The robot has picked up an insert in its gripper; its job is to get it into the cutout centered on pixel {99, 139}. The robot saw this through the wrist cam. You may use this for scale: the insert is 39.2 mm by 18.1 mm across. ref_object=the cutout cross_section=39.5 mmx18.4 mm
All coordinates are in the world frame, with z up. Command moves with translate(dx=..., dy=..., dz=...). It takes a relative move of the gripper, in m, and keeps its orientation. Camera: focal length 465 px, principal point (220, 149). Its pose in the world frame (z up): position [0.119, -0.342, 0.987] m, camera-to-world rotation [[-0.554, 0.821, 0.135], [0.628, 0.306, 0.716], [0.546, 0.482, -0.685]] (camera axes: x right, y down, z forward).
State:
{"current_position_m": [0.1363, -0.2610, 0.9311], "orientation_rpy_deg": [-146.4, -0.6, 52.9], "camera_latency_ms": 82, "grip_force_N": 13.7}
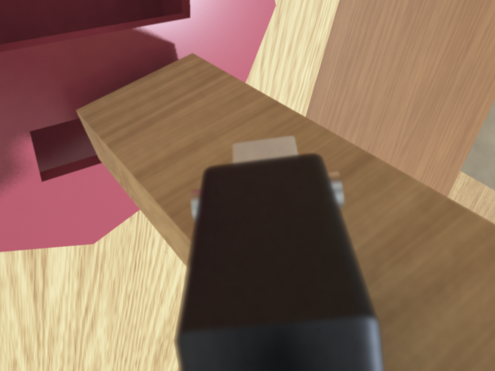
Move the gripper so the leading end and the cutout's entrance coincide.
translate(dx=0.0178, dy=-0.0028, dz=-0.0074)
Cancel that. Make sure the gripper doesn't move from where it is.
translate(dx=0.0000, dy=0.0000, dz=0.0000)
